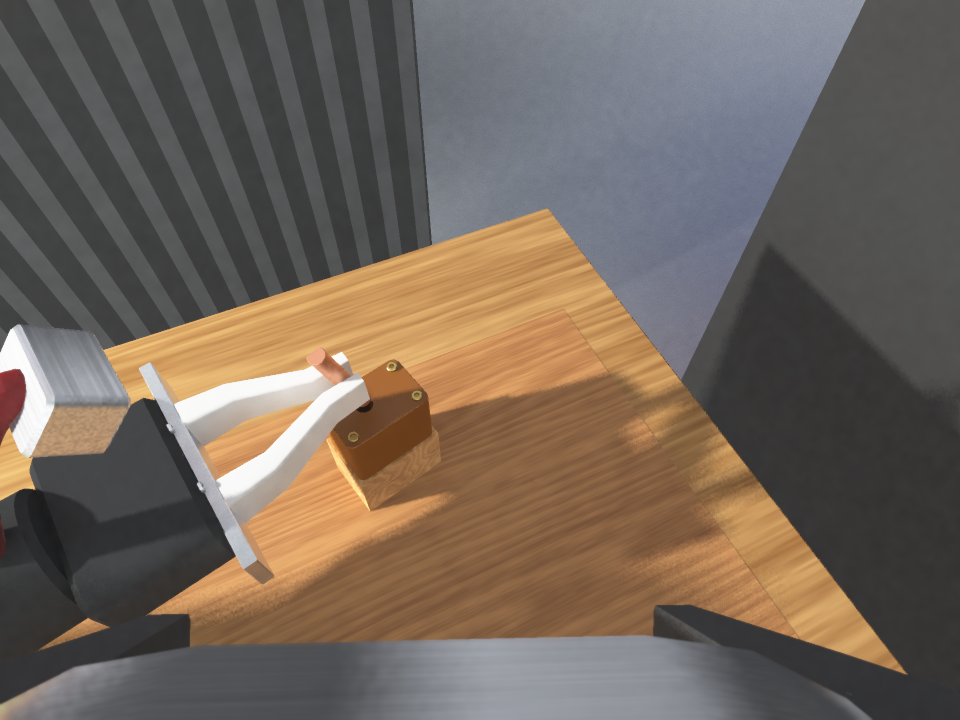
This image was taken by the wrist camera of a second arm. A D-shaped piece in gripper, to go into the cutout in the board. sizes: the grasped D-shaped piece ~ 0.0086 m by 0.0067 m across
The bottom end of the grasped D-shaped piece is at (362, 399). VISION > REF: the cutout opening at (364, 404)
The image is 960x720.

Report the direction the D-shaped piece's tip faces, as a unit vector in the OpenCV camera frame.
[0.15, 0.36, 0.92]
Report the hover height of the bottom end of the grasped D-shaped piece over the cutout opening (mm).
8.0 mm
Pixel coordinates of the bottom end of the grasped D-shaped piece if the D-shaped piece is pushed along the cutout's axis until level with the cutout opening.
(365, 407)
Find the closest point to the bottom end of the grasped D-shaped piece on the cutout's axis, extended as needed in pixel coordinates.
(361, 396)
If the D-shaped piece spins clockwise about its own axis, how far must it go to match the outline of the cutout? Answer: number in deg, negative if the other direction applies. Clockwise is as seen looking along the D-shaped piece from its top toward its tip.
-2.2
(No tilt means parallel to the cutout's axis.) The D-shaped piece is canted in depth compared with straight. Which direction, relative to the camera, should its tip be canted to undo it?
Toward the camera
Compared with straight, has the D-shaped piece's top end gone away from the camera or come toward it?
Toward
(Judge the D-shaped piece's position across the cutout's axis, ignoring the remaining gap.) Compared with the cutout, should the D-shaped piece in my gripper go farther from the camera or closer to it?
It should go farther from the camera.
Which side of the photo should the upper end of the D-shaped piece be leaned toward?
The right.
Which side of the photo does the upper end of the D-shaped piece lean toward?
The left.
